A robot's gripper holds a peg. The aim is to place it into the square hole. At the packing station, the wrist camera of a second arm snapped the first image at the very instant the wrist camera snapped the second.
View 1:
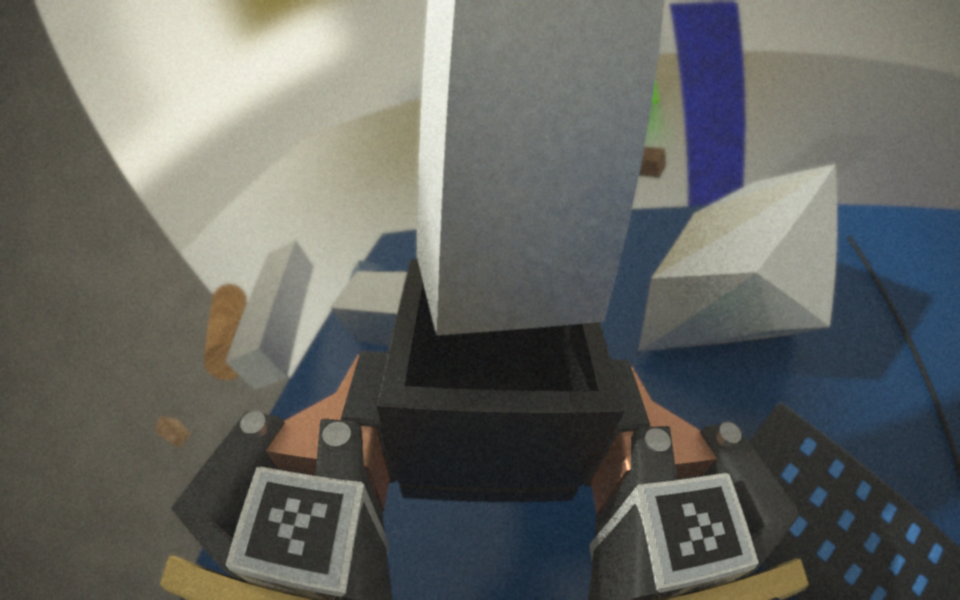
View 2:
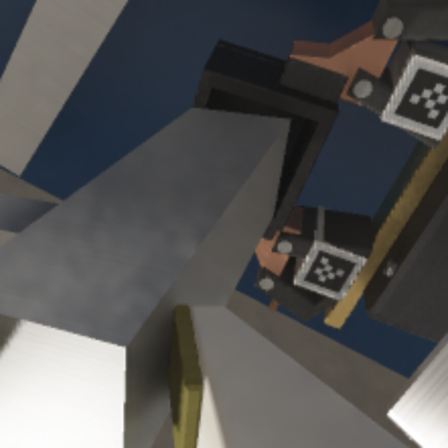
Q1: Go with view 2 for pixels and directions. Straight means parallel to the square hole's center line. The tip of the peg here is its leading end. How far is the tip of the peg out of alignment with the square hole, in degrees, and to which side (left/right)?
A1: 9 degrees, right

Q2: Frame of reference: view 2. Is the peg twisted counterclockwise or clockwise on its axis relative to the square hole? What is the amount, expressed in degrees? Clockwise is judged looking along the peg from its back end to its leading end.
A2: Counterclockwise, 13°

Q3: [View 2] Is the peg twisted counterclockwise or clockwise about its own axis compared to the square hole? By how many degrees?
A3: Counterclockwise, 13°

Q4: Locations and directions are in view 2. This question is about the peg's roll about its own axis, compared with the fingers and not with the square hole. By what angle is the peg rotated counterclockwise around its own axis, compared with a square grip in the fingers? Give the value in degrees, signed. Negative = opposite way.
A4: -1

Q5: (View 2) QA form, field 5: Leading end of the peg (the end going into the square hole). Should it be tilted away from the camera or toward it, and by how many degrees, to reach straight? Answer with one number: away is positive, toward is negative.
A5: -3°

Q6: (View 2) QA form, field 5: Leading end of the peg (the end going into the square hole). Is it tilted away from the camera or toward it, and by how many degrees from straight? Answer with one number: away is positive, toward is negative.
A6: 3°
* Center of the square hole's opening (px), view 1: (500, 322)
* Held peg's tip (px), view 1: (501, 284)
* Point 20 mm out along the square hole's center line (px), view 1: (511, 224)
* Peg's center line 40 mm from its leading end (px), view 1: (527, 43)
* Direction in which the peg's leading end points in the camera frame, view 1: [-0.08, 0.86, 0.50]
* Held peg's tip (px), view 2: (233, 162)
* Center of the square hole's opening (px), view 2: (245, 156)
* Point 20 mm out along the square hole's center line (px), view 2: (239, 184)
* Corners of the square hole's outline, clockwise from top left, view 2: (212, 87), (319, 122), (274, 218), (179, 186)
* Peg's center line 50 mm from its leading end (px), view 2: (176, 230)
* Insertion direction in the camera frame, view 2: [0.25, -0.59, 0.77]
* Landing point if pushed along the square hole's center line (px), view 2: (235, 154)
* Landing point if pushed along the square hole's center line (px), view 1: (498, 311)
